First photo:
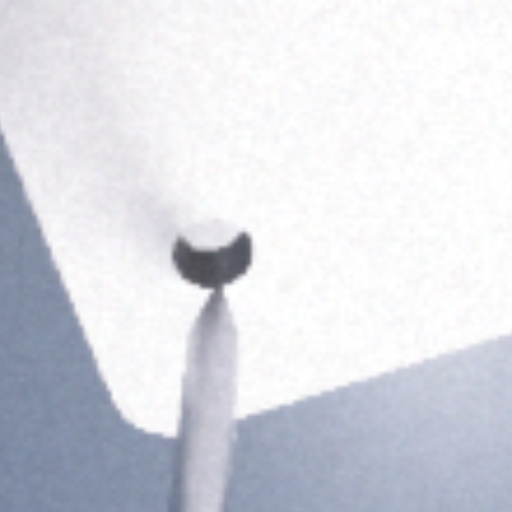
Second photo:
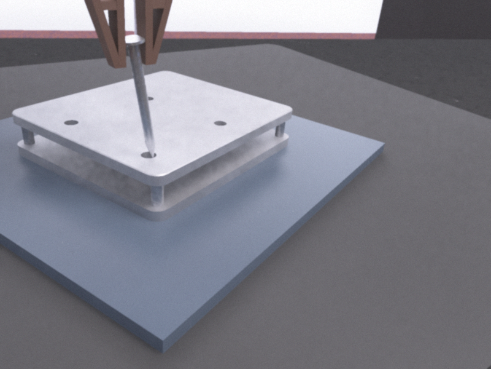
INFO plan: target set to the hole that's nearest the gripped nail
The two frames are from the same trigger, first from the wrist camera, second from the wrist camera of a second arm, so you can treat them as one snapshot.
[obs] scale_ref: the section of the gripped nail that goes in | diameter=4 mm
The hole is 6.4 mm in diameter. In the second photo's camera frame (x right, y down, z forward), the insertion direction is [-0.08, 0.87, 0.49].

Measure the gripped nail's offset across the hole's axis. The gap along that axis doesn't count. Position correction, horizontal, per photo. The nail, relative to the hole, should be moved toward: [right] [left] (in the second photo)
Left

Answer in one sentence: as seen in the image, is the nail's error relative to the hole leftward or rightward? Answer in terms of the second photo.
Its error is rightward.

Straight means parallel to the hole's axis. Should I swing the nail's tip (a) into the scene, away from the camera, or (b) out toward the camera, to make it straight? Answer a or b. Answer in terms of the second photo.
b

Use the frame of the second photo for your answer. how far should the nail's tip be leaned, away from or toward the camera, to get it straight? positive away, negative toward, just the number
-4°

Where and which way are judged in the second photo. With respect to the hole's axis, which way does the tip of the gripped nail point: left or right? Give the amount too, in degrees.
right, 8 degrees

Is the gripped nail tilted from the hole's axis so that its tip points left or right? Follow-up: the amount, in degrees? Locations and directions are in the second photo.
right, 8 degrees

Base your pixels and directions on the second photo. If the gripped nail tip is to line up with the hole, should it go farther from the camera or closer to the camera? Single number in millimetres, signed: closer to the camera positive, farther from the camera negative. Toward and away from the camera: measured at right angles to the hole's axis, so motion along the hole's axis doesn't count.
-2.4

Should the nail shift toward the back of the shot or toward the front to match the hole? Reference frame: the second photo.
Toward the back
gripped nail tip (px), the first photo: (218, 286)
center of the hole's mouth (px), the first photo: (213, 254)
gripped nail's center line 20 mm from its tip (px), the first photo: (201, 474)
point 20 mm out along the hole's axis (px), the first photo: (240, 438)
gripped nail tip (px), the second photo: (152, 157)
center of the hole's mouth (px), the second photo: (148, 155)
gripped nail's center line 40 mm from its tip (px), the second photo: (136, 61)
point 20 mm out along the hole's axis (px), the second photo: (147, 108)
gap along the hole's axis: 0.2 mm
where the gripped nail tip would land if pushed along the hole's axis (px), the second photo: (152, 157)
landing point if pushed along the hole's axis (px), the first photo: (218, 284)
